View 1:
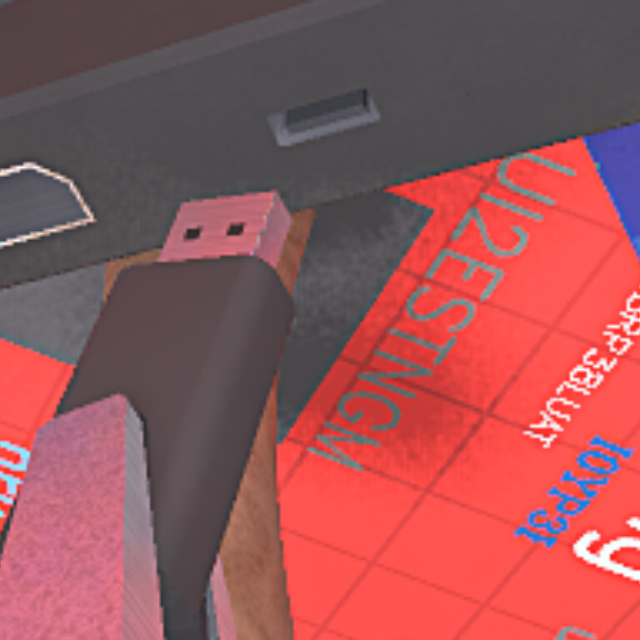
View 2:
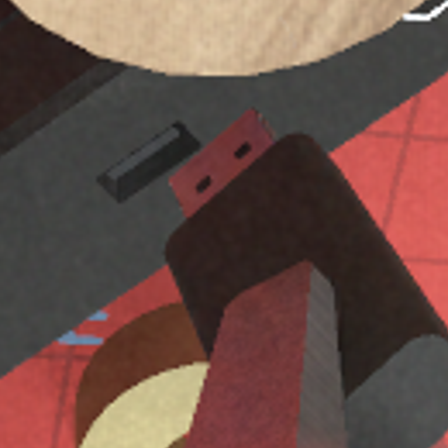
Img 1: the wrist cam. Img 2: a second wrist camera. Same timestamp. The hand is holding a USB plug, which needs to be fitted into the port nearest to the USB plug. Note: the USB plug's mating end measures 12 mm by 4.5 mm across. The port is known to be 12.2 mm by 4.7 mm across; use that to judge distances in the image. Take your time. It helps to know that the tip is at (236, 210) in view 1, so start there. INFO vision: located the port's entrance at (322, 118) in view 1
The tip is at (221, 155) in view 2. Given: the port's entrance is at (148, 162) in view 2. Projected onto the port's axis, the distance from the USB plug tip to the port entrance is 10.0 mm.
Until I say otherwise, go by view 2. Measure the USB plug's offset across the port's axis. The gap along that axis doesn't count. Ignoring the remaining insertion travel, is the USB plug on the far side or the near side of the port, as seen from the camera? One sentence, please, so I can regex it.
It is on the near side.
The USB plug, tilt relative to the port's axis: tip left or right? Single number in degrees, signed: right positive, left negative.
-11
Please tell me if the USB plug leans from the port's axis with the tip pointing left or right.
left
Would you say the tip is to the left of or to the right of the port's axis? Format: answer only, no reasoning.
right
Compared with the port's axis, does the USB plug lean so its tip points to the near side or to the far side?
far side
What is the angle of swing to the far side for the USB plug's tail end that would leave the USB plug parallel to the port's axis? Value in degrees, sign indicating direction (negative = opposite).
6
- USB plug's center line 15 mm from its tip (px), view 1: (197, 312)
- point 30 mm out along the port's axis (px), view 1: (314, 309)
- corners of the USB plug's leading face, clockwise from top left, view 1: (181, 200), (277, 189), (293, 219), (198, 230)
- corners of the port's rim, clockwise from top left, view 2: (94, 179), (179, 120), (203, 146), (119, 204)
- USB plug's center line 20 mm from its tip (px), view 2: (276, 254)
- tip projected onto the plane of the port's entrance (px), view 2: (213, 102)
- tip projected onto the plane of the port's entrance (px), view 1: (243, 152)
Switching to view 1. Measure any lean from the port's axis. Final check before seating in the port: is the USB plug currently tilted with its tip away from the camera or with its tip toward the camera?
It is tilted with its tip 5° toward the camera.
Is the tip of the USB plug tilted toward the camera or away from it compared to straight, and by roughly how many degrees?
Toward the camera, 5°
